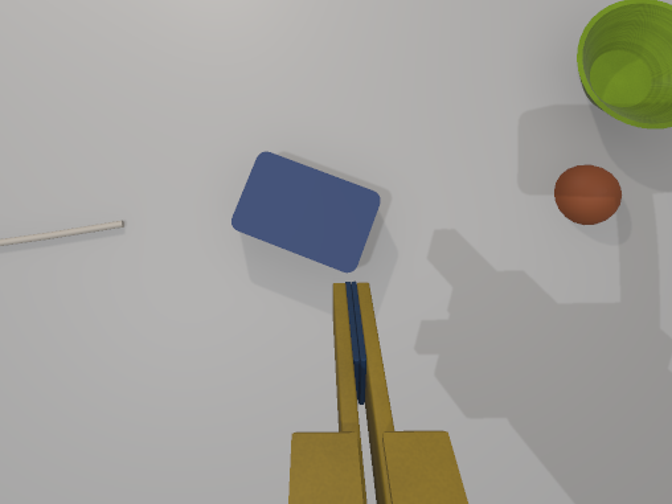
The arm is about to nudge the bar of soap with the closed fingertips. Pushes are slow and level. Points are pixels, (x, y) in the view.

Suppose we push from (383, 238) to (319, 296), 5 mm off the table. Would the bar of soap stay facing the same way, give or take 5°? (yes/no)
no
